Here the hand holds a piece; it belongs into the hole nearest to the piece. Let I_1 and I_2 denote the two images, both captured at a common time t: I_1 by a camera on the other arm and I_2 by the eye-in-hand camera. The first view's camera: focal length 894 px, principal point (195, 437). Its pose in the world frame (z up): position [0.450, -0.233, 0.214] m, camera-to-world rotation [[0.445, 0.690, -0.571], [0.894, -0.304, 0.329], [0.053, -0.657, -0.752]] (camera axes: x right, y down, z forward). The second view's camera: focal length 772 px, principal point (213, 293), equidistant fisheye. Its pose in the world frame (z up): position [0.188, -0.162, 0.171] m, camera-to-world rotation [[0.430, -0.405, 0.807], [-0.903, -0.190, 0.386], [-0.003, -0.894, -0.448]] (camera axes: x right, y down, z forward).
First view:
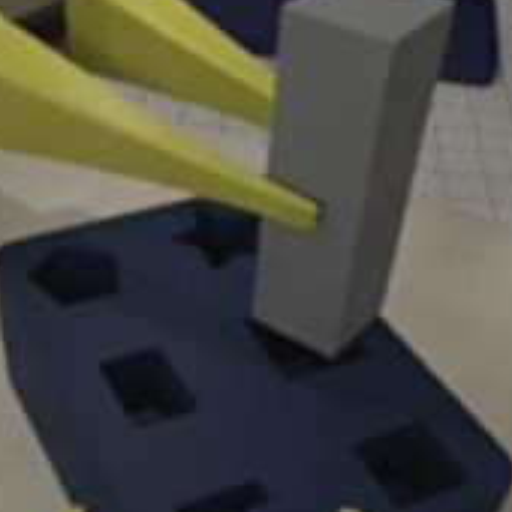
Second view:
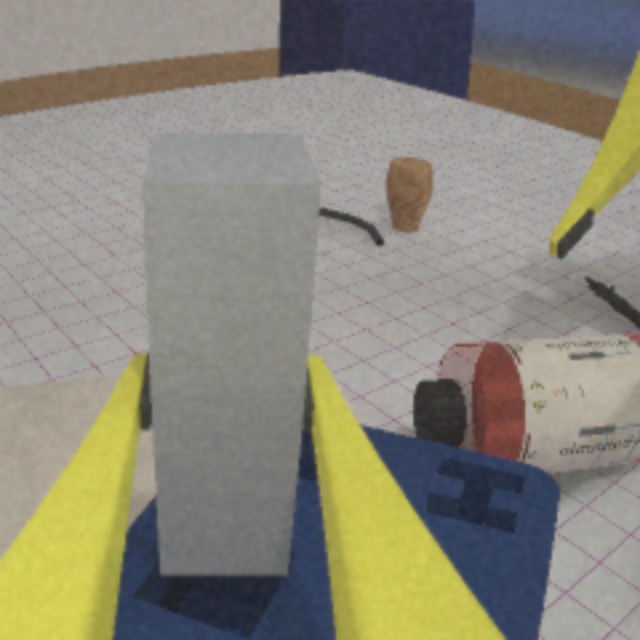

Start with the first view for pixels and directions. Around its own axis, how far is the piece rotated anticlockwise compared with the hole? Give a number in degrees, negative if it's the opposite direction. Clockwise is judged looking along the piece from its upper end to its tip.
26
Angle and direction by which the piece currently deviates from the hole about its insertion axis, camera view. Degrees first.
26° counterclockwise
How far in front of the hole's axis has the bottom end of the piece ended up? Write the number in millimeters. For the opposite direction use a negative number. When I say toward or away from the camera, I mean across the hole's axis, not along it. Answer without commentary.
2.5
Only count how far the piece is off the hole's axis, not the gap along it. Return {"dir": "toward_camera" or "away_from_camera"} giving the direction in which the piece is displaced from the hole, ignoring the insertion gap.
{"dir": "toward_camera"}
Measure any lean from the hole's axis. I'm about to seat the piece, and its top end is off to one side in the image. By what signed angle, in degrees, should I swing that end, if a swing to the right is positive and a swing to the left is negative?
2°
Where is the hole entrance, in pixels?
(305, 337)
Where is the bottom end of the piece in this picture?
(318, 313)
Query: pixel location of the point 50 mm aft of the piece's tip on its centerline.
(345, 151)
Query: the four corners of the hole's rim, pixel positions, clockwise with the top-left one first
(240, 320), (321, 296), (373, 354), (288, 382)
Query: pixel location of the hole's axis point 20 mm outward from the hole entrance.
(316, 283)
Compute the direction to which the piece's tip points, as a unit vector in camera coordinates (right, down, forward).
[-0.03, 0.67, 0.75]
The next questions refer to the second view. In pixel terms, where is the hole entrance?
(217, 575)
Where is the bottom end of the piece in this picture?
(223, 530)
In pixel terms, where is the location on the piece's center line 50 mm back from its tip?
(227, 336)
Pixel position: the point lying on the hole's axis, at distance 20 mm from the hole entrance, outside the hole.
(217, 512)
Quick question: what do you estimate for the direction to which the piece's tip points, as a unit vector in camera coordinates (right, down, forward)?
[-0.01, 0.88, 0.47]
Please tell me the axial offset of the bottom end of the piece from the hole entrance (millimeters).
11.8 mm
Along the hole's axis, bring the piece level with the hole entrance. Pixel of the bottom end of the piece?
(223, 566)
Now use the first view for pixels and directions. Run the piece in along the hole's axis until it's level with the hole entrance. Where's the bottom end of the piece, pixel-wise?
(311, 344)
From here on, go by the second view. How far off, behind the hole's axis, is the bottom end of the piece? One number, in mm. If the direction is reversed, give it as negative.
2.9
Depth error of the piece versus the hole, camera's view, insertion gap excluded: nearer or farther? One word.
farther
